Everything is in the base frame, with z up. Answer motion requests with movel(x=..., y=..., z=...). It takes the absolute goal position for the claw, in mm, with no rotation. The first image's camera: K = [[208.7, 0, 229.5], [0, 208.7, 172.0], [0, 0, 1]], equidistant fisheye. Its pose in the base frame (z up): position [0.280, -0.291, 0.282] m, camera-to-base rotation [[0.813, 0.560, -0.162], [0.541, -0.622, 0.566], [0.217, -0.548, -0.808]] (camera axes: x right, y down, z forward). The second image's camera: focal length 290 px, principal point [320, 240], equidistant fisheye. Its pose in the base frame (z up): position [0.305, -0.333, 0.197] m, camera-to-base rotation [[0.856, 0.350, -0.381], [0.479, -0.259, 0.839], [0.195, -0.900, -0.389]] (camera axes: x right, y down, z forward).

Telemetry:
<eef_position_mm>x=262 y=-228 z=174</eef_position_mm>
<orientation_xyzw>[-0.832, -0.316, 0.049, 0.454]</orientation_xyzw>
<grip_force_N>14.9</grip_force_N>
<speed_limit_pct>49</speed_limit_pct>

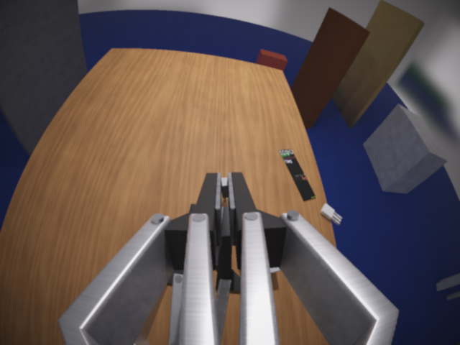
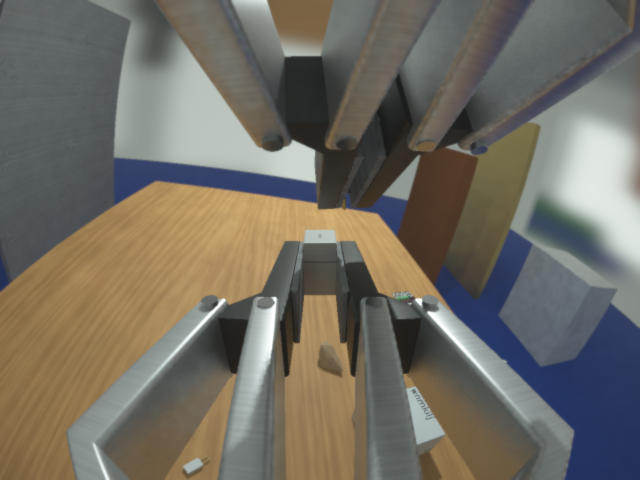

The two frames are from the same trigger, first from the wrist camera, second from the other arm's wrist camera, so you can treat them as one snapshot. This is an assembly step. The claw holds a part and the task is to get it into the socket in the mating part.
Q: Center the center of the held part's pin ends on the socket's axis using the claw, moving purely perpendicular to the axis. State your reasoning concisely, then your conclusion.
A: Now at x=262 y=-228 z=174
Move by x=-8 y=-5 z=-2
x: 262 - 8 = 254
y: -228 - 5 = -233
z: 174 - 2 = 172
=> movel(x=254, y=-233, z=172)

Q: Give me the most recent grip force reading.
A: 14.9 N

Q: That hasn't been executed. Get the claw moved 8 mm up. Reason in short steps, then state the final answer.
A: Now at x=262 y=-228 z=174
Move by x=0 y=0 z=8
x: 262 + 0 = 262
y: -228 + 0 = -228
z: 174 + 8 = 182
=> movel(x=262, y=-228, z=182)
